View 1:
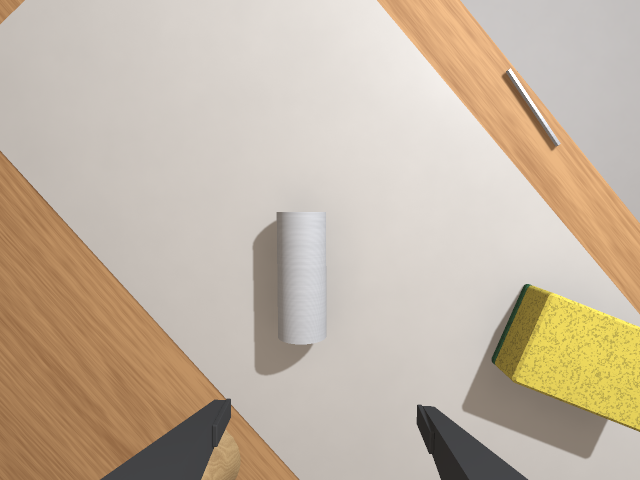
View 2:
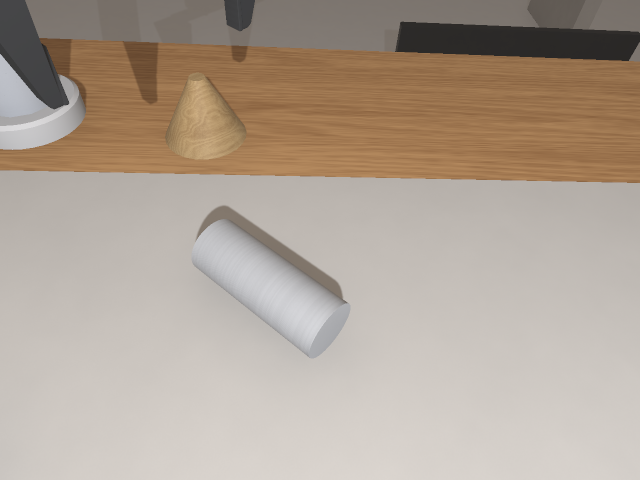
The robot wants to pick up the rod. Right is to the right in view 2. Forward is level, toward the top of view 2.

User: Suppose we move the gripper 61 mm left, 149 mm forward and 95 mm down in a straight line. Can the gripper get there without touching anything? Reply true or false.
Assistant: true
